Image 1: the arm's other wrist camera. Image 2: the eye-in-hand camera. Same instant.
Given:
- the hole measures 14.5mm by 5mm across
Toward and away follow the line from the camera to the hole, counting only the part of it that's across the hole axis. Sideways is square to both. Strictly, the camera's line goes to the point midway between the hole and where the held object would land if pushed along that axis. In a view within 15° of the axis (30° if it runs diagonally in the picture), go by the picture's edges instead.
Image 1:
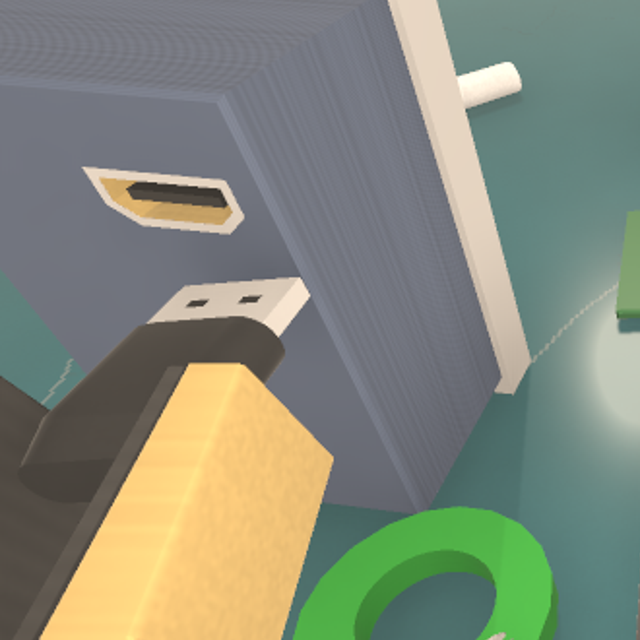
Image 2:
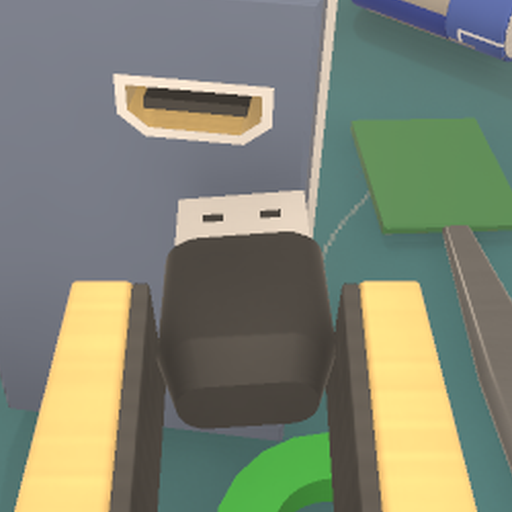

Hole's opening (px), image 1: (170, 202)
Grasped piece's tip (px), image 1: (252, 295)
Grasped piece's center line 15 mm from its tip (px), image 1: (179, 378)
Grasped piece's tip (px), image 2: (242, 210)
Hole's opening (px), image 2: (193, 111)
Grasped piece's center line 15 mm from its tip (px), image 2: (245, 297)
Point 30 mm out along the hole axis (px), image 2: (126, 312)
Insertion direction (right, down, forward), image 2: [0.13, -0.67, 0.73]
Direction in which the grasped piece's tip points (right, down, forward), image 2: [-0.02, -0.63, 0.77]
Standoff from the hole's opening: 1.7 mm
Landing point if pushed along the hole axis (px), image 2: (244, 200)
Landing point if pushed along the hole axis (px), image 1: (261, 287)
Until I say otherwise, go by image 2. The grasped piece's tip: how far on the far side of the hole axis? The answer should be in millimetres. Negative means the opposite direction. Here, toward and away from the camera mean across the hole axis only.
9.9
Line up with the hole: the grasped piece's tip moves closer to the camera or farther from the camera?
Closer
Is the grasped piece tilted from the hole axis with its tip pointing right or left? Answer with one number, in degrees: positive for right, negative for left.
-7.4
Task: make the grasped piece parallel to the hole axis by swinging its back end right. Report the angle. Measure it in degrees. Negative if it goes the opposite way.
-7.4
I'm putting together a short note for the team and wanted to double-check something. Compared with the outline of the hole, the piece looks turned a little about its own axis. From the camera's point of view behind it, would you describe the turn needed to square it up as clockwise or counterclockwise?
Clockwise
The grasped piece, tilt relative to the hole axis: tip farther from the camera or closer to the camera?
Farther
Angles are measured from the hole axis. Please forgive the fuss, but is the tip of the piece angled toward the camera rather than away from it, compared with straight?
No
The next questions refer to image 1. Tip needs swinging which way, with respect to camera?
Toward the camera.
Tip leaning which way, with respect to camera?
Away from the camera.
